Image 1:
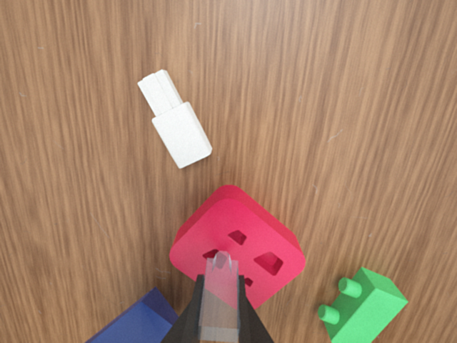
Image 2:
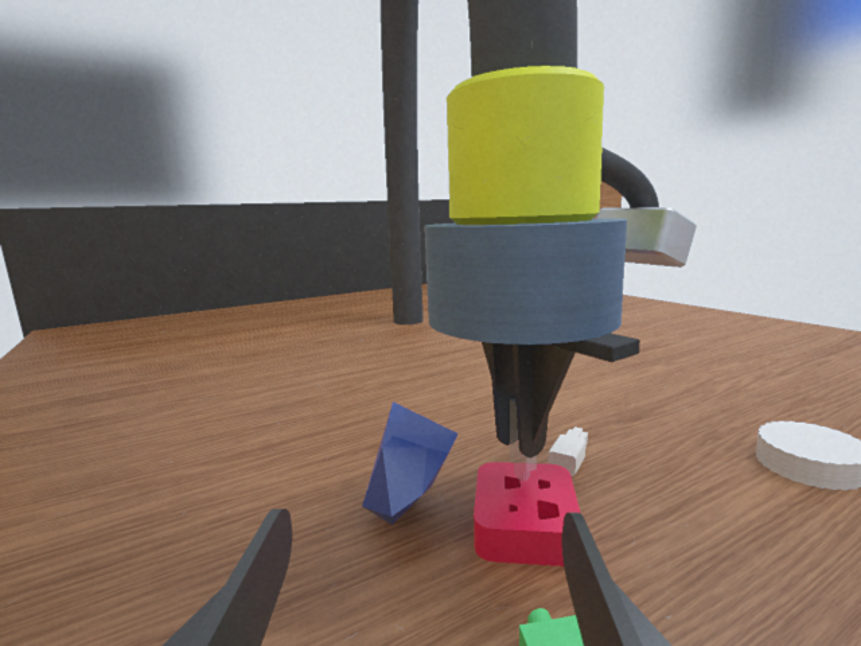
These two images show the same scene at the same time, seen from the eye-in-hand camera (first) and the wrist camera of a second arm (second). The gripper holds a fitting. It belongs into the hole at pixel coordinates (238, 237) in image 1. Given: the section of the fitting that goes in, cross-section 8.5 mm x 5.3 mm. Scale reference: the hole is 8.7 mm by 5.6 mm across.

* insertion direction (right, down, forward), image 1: [0.02, -0.33, 0.94]
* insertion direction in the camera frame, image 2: [0.04, 0.97, 0.23]
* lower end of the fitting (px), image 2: (522, 478)
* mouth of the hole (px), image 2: (544, 484)
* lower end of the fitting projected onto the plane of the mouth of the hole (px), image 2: (522, 482)
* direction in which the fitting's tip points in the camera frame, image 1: [0.02, -0.33, 0.94]
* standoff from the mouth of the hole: 2.3 mm
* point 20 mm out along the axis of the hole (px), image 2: (544, 447)
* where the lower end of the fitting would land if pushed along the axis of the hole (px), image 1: (222, 251)

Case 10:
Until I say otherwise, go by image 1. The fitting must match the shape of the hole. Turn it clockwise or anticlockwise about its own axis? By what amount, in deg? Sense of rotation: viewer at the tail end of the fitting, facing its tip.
37° clockwise

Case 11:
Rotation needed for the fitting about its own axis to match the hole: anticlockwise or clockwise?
clockwise
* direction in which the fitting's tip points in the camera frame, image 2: [0.04, 0.97, 0.23]

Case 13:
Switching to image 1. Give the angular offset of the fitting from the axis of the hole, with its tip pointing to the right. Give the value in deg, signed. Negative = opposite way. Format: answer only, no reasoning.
0
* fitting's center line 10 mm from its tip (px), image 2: (522, 460)
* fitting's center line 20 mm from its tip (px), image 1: (220, 286)

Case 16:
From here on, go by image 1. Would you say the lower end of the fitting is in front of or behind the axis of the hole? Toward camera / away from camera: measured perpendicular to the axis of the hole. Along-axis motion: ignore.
behind

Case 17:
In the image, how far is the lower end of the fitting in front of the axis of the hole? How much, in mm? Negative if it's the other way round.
-7.7
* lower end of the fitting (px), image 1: (222, 254)
